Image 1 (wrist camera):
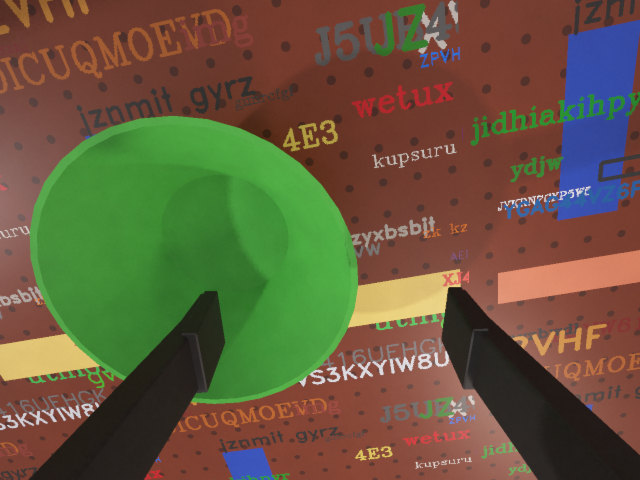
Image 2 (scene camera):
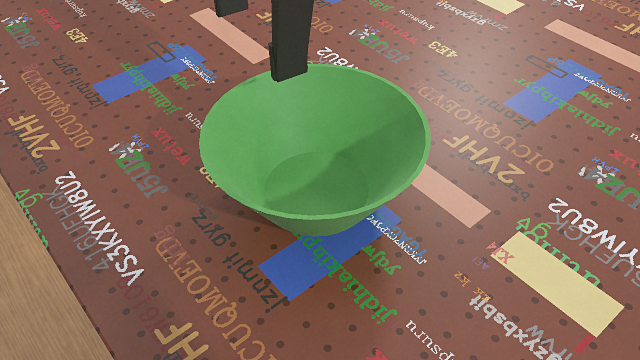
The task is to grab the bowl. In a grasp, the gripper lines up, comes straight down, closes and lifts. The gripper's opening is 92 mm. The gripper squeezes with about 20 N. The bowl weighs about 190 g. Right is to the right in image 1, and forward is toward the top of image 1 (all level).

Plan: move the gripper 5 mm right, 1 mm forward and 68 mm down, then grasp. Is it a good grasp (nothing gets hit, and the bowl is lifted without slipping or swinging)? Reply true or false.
false
